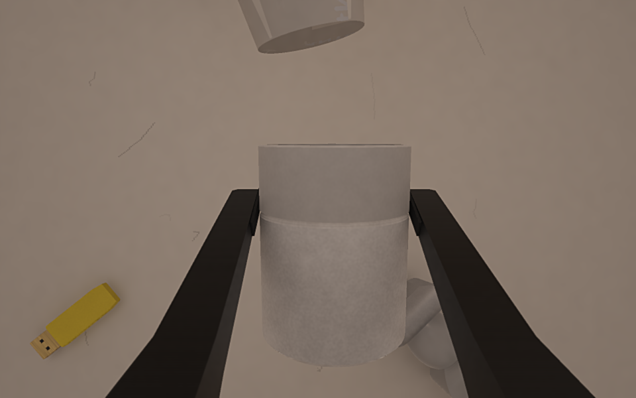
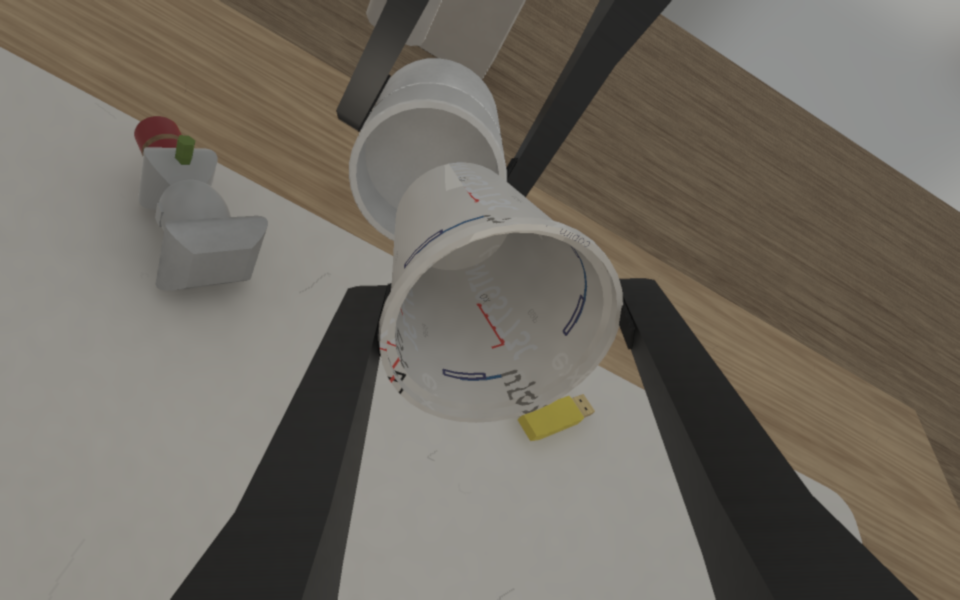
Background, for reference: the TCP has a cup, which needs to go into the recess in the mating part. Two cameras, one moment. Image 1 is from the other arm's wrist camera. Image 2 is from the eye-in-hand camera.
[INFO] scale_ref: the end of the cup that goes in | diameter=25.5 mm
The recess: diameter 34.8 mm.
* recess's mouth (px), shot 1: [334, 144]
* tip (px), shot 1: [311, 38]
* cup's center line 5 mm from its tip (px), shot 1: [306, 16]
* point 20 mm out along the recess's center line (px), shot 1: [334, 62]
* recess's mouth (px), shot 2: [428, 180]
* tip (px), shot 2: [456, 220]
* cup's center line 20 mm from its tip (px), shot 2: [478, 272]
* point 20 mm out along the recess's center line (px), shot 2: [422, 213]
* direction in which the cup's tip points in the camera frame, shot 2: [-0.23, -0.58, 0.78]
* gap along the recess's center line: 24.6 mm
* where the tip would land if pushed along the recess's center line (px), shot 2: [458, 177]
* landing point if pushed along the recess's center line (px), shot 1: [311, 144]
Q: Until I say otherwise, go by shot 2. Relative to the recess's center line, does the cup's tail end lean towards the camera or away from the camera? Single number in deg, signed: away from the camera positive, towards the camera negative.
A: 3
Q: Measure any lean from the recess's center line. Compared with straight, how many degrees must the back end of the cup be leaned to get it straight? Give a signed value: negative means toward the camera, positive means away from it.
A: -3°
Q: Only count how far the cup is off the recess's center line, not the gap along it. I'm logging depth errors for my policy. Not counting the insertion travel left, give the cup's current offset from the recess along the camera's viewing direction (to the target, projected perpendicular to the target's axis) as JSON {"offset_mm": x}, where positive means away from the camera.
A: {"offset_mm": -1.5}
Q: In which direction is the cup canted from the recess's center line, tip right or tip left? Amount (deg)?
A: 13° left
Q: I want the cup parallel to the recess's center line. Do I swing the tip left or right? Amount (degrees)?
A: 13° right
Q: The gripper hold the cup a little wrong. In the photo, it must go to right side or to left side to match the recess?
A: Left side
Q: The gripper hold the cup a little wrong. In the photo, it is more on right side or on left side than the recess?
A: Right side
